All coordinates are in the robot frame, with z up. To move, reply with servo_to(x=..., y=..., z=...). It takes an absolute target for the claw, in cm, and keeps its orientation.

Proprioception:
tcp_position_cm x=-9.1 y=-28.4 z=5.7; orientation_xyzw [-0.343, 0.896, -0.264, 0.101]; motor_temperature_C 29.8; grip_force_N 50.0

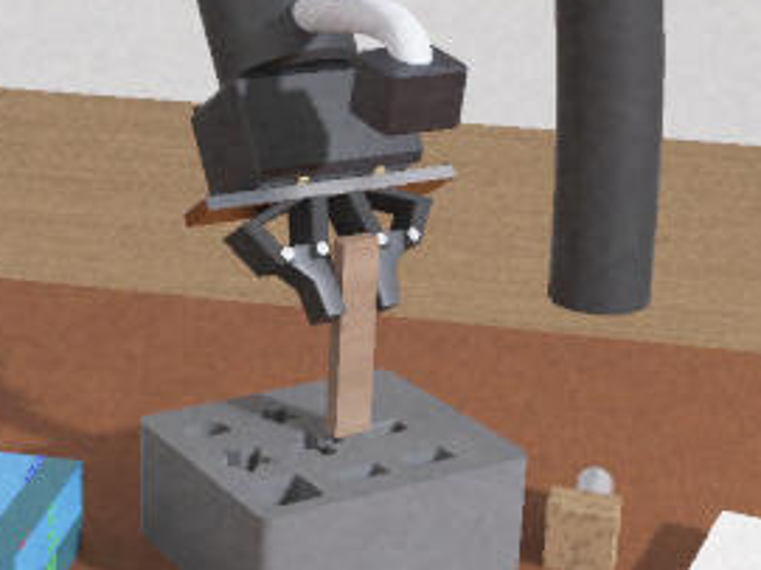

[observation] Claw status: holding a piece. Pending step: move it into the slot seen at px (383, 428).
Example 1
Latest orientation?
[-0.343, 0.896, -0.264, 0.101]
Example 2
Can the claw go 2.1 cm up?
servo_to(x=-9.1, y=-28.4, z=7.8)
